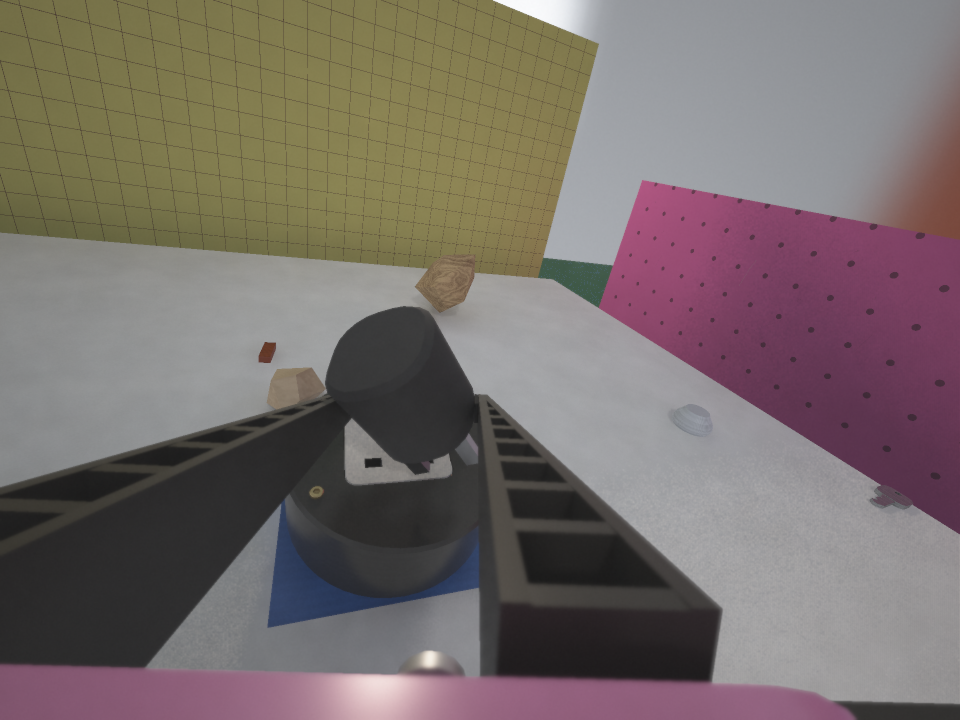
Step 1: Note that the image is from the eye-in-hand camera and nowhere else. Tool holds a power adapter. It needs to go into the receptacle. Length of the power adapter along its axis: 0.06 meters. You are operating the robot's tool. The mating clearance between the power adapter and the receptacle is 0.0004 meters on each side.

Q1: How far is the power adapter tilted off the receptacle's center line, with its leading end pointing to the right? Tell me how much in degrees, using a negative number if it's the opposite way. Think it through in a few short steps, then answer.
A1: Leading end at (449, 444)
50 mm back along its center line: (392, 366)
If it were straight, that would be at (478, 348)
The difference has a component of 79.6 px to the left
At about 3.01 px/mm, that's 79.6 / 3.01 = 26.4 mm
Its back end leans asin(26.4 / 50) = 32° that way, so its leading end points to the right
=> 32
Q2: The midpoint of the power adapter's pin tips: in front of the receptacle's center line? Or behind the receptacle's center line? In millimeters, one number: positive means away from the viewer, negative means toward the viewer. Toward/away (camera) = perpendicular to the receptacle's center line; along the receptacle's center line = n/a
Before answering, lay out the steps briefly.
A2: Leading end at (449, 444), receptacle at (397, 443)
Gap along the axis ≈ 15.8 mm
Pushed straight in, it lands at (442, 467)
Its miss has a component of 14.3 px toward the viewer
Scale that way ≈ 1.82 px/mm
Offset = 14.3 / 1.82 = 7.9 mm
=> -7.9
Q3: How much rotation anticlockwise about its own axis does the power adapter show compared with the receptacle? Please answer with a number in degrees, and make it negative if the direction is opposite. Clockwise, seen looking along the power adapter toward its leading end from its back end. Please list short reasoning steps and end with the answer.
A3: Across its leading end, its midline runs from (418, 450) to (482, 437)
Matched to the receptacle, that would run from (418, 458) to (480, 430)
So it's rolled about 15° clockwise
=> -15
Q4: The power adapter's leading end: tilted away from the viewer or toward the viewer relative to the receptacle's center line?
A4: away
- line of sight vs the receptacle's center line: 40°
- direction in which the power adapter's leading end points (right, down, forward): [0.32, 0.65, 0.69]
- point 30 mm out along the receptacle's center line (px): (406, 394)
